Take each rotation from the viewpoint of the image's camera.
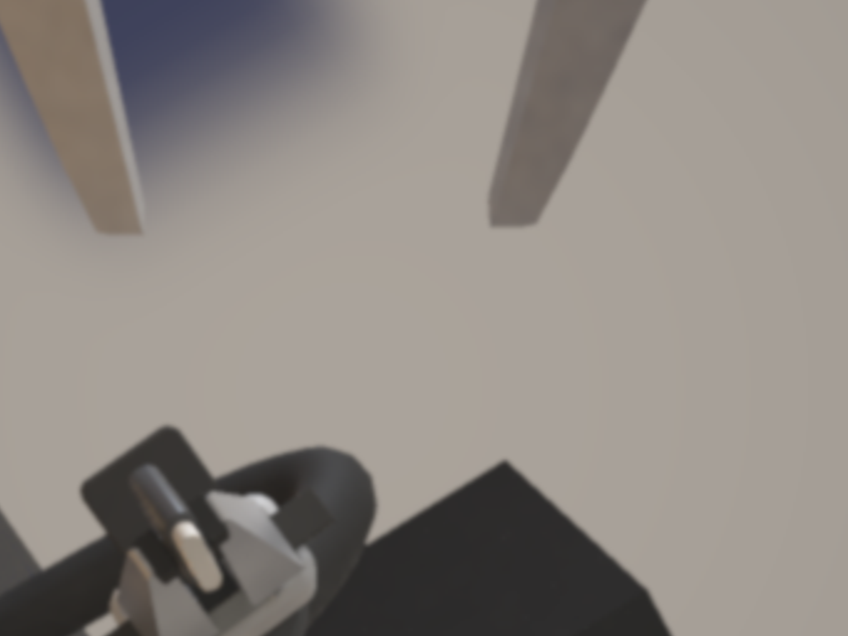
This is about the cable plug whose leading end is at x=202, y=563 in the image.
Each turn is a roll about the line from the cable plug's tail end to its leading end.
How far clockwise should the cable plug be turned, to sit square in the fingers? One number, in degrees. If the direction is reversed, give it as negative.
-6
